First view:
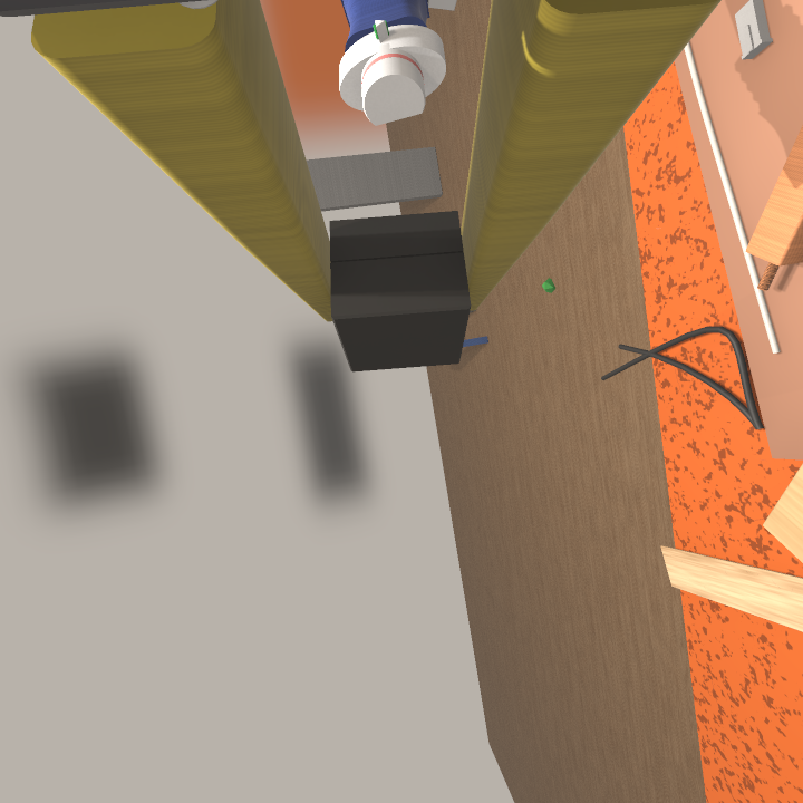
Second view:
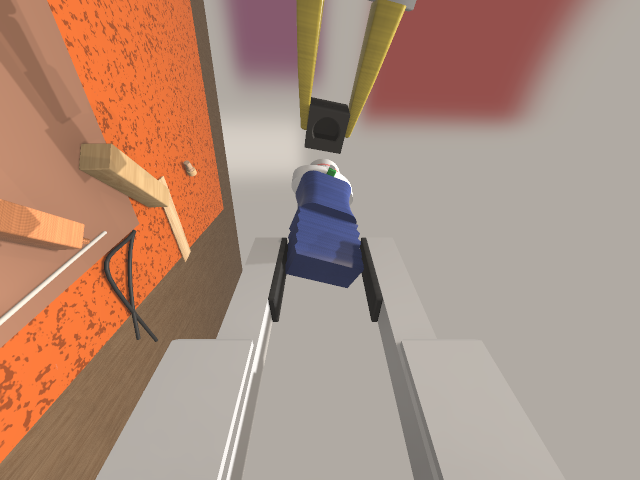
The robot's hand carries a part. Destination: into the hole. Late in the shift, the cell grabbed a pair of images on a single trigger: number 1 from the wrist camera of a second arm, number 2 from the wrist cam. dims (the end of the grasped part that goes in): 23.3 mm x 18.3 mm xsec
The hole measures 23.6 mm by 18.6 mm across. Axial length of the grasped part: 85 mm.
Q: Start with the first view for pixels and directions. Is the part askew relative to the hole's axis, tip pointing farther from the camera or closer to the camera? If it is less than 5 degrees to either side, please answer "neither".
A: neither

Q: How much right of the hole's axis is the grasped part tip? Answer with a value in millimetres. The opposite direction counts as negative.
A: 3.2

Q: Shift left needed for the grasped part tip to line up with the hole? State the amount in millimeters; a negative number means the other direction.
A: 3.2

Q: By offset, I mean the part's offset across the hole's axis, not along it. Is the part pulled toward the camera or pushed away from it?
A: pushed

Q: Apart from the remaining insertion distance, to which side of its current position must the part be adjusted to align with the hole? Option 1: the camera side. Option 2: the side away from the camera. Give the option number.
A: 1

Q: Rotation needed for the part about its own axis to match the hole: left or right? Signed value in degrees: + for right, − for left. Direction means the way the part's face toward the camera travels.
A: 12

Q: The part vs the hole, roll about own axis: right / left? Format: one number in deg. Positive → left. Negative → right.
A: 12
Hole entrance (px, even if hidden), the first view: [396, 256]
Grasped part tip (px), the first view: [394, 104]
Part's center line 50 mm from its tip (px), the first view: [386, 16]
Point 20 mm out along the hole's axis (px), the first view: [392, 204]
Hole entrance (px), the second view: [326, 132]
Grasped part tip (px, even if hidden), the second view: [322, 173]
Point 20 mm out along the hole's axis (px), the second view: [326, 141]
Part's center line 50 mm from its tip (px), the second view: [323, 220]
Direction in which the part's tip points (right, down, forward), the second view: [0.00, -0.72, 0.70]
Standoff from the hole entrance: 68.4 mm
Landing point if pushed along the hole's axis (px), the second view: [322, 134]
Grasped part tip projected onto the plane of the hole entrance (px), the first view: [407, 260]

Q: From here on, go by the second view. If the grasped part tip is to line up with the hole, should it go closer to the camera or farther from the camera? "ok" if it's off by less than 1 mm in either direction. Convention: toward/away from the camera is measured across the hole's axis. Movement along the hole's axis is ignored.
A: Closer
